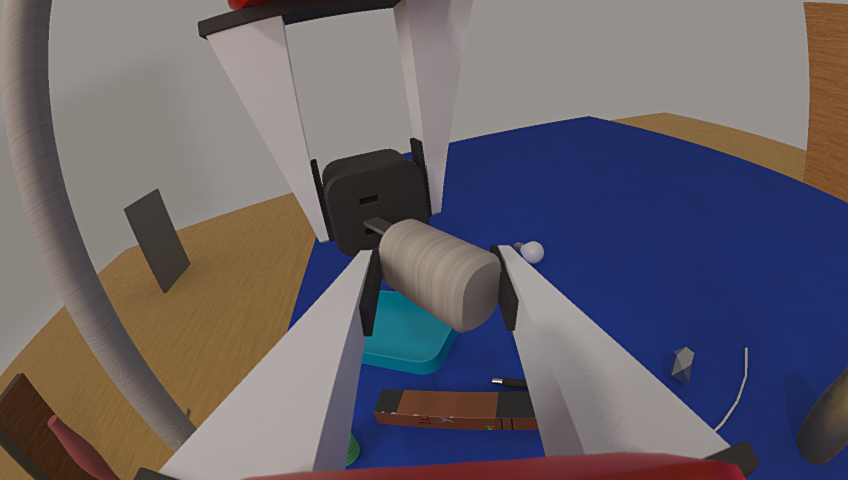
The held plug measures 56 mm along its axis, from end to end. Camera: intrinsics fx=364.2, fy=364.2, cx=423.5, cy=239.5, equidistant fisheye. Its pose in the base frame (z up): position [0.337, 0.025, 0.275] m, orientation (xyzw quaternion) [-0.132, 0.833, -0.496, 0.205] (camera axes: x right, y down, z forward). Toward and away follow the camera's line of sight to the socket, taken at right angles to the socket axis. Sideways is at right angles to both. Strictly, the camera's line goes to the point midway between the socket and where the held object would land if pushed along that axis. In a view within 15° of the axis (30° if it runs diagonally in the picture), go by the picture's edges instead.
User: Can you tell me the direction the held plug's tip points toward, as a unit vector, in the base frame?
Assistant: [0.91, -0.40, 0.13]
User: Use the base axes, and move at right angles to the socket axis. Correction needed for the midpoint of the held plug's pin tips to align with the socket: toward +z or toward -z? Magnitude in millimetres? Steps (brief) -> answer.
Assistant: Move to the right ≈ 3.7 mm, along [-0.73, -0.67, 0.15]
Move away from the viewer ≈ -6.6 mm, along [-0.09, -0.12, -0.99]
z: 3.7 × 0.15 + -6.6 × -0.99 = 7.1 mm
Final answer: +z, 7.1 mm
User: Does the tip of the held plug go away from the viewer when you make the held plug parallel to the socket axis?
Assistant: yes
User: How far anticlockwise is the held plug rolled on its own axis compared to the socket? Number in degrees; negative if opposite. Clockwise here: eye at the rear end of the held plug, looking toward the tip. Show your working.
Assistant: Across its tip, its midline runs from (369, 218) to (372, 252)
Matched to the socket, that would run from (368, 219) to (374, 251)
So it's rolled about 6° clockwise
Final answer: -6
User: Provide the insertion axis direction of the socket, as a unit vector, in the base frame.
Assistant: [0.68, -0.73, 0.03]
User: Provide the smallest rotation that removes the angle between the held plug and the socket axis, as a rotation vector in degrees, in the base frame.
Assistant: [5, 4, -23]
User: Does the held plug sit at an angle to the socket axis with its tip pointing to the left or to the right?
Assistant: left
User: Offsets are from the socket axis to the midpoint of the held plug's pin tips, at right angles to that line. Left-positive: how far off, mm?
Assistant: 3.7 mm
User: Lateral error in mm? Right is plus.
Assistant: -3.7 mm
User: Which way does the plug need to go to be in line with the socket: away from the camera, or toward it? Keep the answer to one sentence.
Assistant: It needs to go toward the camera.
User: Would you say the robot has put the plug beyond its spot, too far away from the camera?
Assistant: Yes
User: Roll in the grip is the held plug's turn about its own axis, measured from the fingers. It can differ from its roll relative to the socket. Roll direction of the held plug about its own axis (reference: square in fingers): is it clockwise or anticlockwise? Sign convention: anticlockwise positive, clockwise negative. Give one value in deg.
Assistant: -1
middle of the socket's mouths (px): (372, 215)
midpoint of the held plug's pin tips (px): (371, 235)
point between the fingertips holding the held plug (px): (435, 260)
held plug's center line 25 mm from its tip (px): (412, 258)
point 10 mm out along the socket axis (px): (377, 224)
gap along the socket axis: 1.6 mm
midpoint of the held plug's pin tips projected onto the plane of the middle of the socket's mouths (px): (370, 234)
